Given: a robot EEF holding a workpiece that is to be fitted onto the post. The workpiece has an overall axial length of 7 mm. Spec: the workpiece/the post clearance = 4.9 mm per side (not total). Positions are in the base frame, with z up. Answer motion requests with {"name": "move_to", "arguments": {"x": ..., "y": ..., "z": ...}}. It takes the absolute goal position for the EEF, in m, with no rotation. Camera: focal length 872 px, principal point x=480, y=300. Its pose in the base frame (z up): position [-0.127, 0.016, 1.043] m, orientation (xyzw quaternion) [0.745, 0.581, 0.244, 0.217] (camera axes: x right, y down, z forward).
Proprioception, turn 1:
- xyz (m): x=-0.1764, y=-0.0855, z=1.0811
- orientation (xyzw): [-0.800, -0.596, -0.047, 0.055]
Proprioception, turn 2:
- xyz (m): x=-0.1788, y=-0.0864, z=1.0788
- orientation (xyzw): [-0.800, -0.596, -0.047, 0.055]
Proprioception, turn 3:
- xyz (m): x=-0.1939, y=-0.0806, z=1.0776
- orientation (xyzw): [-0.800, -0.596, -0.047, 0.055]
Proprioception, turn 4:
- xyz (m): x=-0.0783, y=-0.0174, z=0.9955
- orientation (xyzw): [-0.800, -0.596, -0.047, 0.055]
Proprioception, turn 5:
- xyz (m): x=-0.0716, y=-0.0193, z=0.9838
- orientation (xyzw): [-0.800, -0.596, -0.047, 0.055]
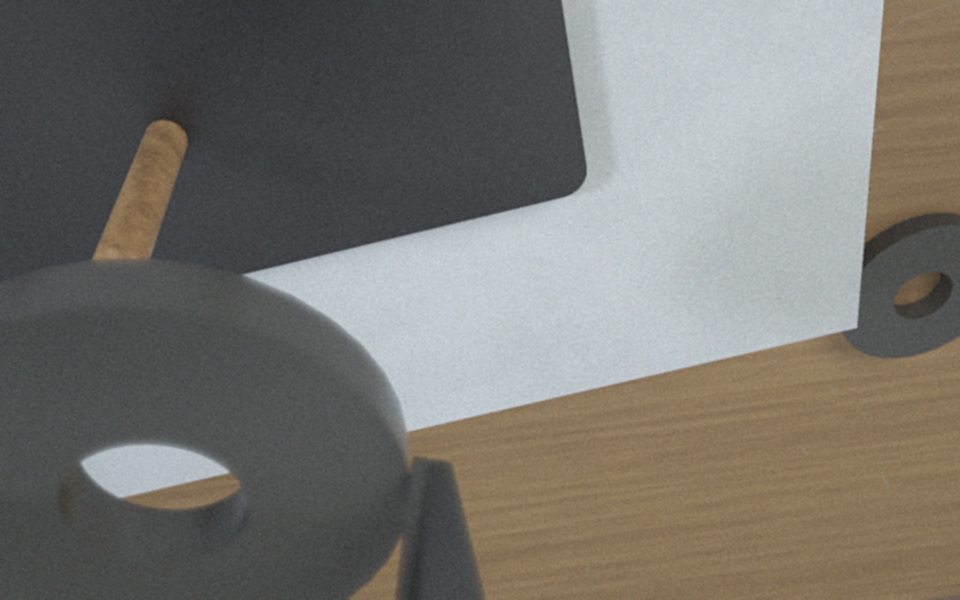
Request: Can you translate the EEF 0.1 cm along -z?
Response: {"name": "move_to", "arguments": {"x": -0.0716, "y": -0.0193, "z": 0.9828}}

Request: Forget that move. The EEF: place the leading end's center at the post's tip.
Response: {"name": "move_to", "arguments": {"x": -0.0721, "y": -0.0321, "z": 0.9488}}

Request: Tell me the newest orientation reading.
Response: [-0.800, -0.596, -0.047, 0.055]
